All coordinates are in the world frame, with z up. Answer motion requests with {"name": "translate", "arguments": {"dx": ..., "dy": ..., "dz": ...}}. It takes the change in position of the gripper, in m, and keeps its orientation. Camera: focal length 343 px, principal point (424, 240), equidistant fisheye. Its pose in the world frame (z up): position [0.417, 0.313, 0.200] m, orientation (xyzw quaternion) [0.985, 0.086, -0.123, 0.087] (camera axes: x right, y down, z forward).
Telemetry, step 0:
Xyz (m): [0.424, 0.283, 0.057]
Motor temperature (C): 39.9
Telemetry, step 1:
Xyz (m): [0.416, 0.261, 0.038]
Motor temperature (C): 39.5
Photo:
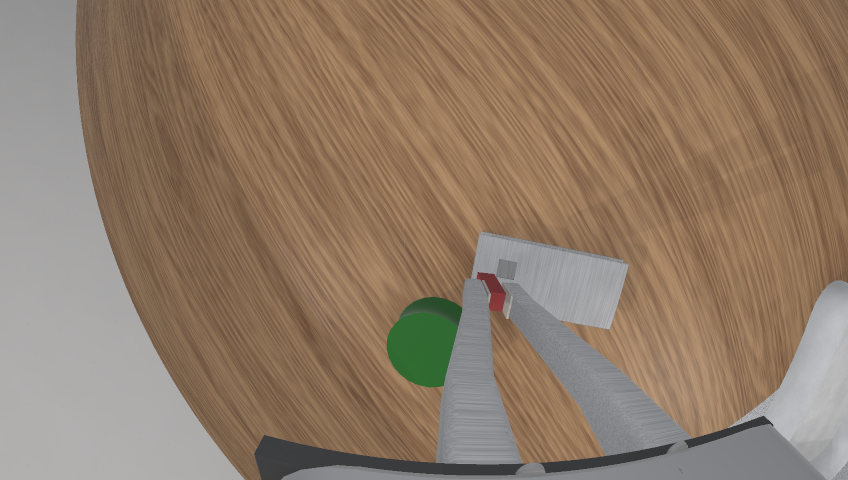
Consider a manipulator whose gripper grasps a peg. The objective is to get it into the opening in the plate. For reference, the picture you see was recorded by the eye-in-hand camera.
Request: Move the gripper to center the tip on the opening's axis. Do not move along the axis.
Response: {"name": "translate", "arguments": {"dx": 0.011, "dy": 0.007, "dz": 0.000}}
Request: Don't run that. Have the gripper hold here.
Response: {"name": "translate", "arguments": {"dx": 0.000, "dy": 0.000, "dz": 0.000}}
